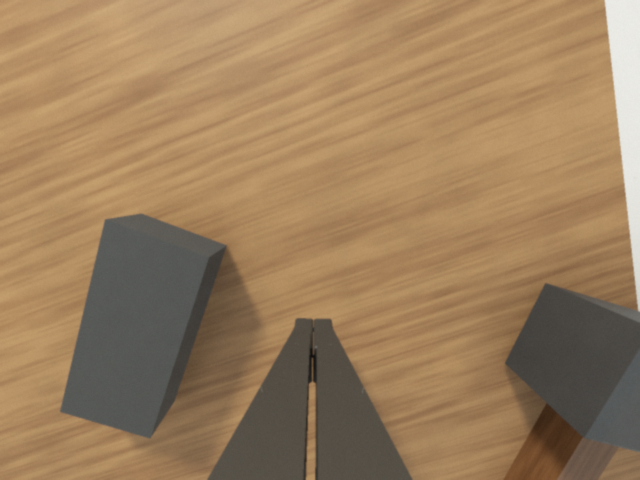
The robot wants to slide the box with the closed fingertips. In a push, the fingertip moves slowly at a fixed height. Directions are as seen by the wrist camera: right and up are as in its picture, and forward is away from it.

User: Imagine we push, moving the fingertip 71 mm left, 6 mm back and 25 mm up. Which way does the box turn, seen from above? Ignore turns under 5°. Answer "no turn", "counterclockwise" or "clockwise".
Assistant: counterclockwise

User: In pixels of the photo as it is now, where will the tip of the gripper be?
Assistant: (159, 285)

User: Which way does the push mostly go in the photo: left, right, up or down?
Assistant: left

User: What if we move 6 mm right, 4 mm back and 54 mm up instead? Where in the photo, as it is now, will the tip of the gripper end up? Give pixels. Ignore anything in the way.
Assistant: (326, 221)

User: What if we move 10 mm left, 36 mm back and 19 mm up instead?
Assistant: (281, 317)

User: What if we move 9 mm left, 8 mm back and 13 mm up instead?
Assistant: (292, 312)

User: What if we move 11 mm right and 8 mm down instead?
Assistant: (336, 350)
